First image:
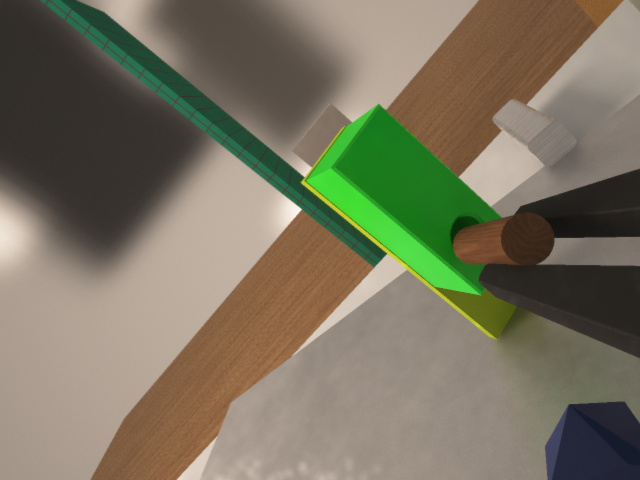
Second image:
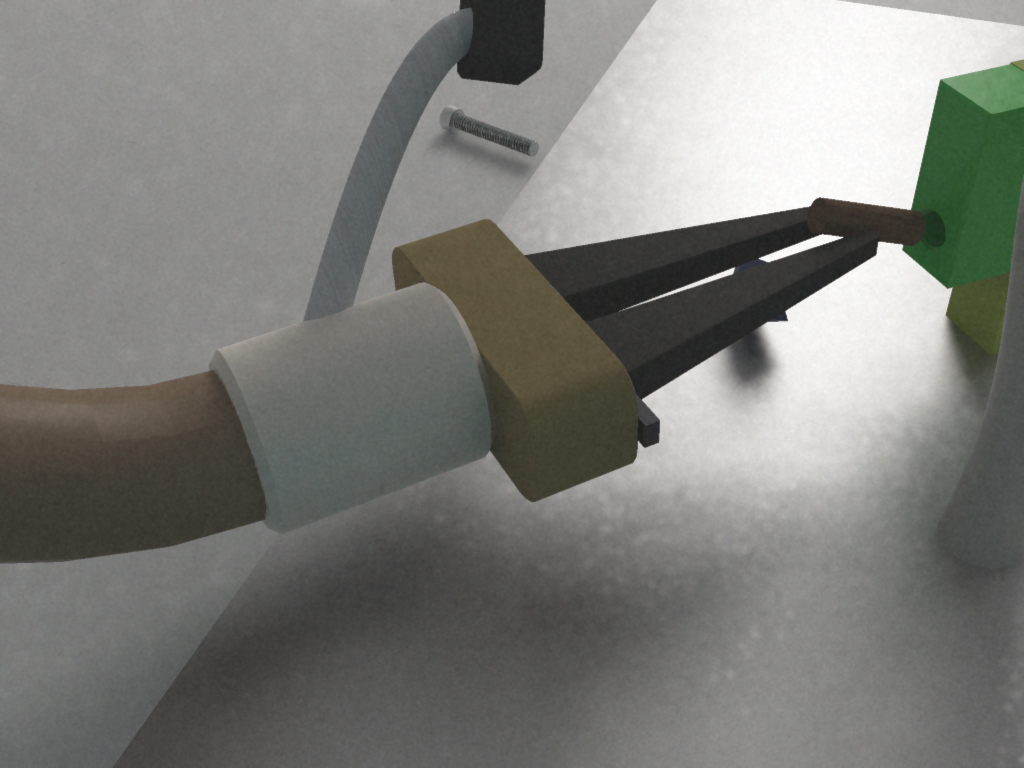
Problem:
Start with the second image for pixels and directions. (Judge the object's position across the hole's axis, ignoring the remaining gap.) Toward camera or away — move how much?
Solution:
3.6 mm toward the camera.
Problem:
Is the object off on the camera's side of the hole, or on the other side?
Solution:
the other side
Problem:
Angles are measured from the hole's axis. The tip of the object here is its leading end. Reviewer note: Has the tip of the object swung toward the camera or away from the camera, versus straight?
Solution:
The tip has swung 4° away from the camera.
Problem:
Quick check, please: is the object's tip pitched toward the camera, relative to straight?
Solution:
No
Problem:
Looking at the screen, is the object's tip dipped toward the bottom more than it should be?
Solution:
Yes
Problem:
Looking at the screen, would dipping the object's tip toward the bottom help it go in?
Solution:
No
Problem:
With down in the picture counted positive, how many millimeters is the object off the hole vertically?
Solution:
-2.3 mm
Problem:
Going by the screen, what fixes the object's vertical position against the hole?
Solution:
Bring it lower
